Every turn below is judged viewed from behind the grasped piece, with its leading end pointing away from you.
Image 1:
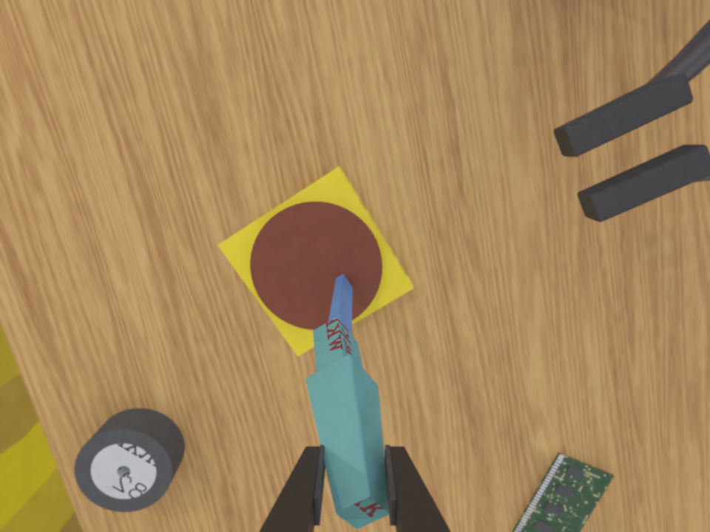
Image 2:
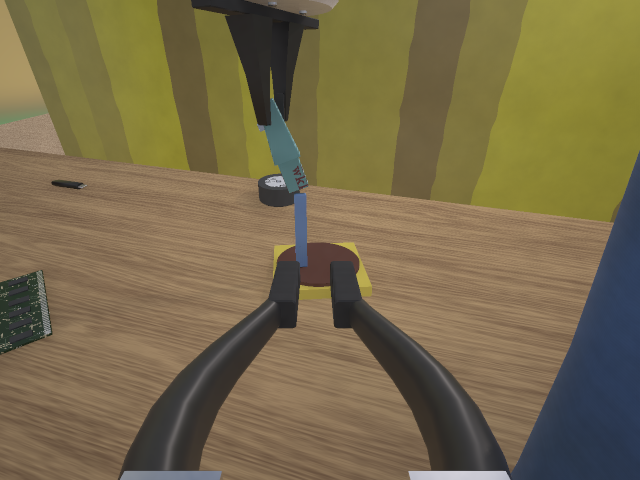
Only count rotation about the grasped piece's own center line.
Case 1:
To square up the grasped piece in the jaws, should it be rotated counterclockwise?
no
